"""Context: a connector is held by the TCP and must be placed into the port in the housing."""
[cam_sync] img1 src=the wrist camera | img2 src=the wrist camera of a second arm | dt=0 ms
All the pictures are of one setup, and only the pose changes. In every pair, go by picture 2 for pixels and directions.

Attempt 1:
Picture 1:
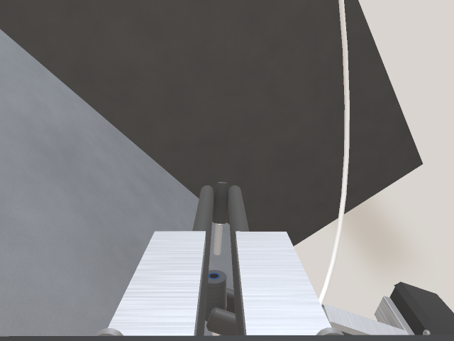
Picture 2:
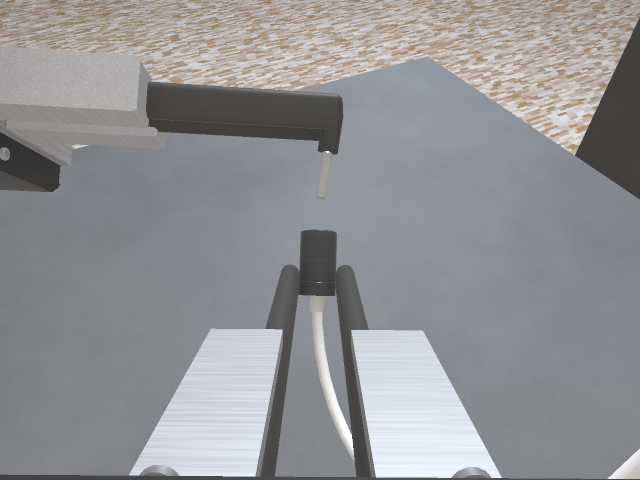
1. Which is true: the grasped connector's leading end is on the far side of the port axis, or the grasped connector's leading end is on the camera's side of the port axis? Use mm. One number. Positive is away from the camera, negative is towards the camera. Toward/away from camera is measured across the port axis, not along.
-1.5
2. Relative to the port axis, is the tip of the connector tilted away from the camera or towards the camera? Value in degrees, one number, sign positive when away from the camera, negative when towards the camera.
+3.6
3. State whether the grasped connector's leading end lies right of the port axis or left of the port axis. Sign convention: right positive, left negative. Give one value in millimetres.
+0.2

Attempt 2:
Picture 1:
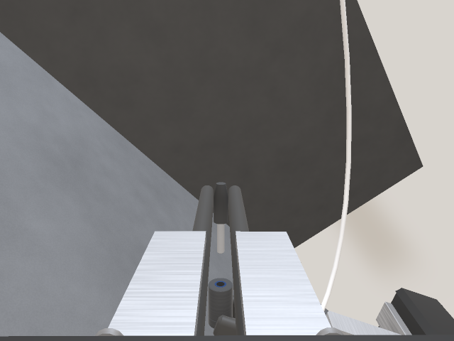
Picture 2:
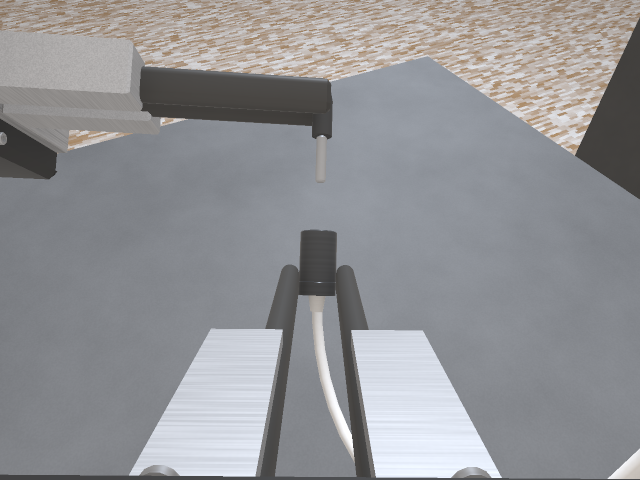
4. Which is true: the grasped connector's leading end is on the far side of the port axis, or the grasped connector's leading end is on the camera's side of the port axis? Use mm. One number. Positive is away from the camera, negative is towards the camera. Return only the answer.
0.0
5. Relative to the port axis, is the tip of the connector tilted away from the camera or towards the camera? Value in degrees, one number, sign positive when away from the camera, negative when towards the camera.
0.0
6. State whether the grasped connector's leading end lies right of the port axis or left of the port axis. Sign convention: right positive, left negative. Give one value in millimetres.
0.0
